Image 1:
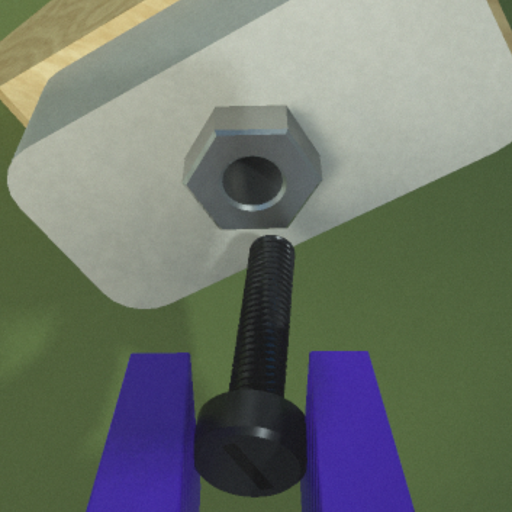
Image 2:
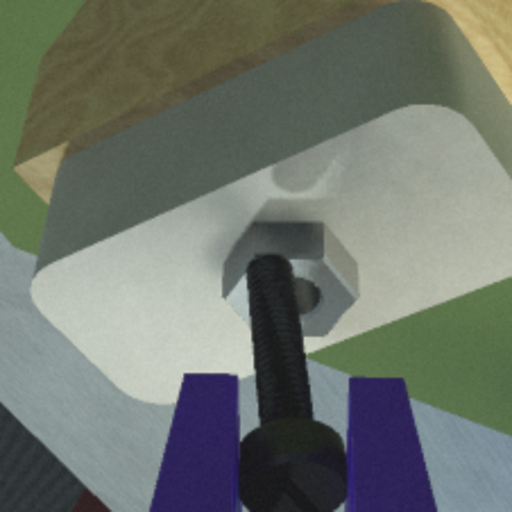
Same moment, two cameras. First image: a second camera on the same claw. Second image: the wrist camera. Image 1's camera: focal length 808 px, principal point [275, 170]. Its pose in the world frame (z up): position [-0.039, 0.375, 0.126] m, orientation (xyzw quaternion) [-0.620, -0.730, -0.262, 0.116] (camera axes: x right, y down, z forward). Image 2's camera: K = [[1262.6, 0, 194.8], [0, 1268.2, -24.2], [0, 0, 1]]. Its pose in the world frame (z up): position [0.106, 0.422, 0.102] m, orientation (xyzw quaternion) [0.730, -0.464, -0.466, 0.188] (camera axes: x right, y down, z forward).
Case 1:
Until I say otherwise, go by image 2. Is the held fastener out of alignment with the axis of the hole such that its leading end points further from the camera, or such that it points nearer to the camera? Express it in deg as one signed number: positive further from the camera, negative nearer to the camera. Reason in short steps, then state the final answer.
Leading end at [269, 269]
20 mm back along its center line: [288, 435]
If it were straight, that would be at [266, 440]
The difference has a component of 5.2 px nearer to the camera
At about 7.1 px/mm, that's 5.2 / 7.1 = 0.7 mm
Its tail end leans asin(0.7 / 20) = 2° that way, so its leading end points further from the camera
Answer: 2
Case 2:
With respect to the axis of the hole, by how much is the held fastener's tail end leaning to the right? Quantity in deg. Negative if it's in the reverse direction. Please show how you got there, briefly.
Leading end at [269, 269]
20 mm back along its center line: [288, 435]
If it were straight, that would be at [266, 440]
The difference has a component of 22.1 px to the right
At about 11.37 px/mm, that's 22.1 / 11.37 = 1.9 mm
Its tail end leans asin(1.9 / 20) = 5° that way, so its leading end points to the left
Answer: 5
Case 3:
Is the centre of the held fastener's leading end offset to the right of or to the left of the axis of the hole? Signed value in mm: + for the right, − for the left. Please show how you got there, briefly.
Leading end at [269, 269], hole at [290, 299]
Gap along the axis ≈ 2.4 mm
Pushed straight in, it lands at [269, 251]
Its miss has a component of 21.0 px to the left
Scale that way ≈ 9.59 px/mm
Offset = 21.0 / 9.59 = 2.2 mm
Answer: -2.2
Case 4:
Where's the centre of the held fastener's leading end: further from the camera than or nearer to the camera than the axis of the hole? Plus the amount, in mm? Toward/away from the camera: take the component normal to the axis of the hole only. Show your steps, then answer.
Image 2: leading end at [269, 269], hole at [290, 299]
Image 1: leading end at [272, 251], hole at [252, 183]
Let g be the gap along the axis, d the offset away from image 2's camera, and s the offset to the right in image 2
s ≈ -2.2 mm
In image 2 it looks -2.9 mm out along the axis: 0.75 g + 0.66 d + 0.01 s = -2.9
In image 1 it looks 7.2 mm out along the axis: 0.58 g - 0.81 d - 0.01 s = 7.2
Solving: g = 2.4 mm, d = -7.1 mm
Answer: Nearer, 7.1 mm
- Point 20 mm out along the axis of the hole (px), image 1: [253, 322]
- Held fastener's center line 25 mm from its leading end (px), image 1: [249, 457]
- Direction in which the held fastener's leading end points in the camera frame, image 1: [0.07, -0.59, 0.80]
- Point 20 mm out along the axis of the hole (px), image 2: [290, 466]
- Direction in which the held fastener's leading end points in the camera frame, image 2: [-0.03, -0.53, 0.85]
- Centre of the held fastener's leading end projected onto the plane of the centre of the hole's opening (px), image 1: [272, 236]
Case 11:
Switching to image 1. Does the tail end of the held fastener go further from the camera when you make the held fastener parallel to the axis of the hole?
No
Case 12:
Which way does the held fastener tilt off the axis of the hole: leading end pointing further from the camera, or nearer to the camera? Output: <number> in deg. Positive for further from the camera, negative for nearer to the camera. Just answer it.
-2
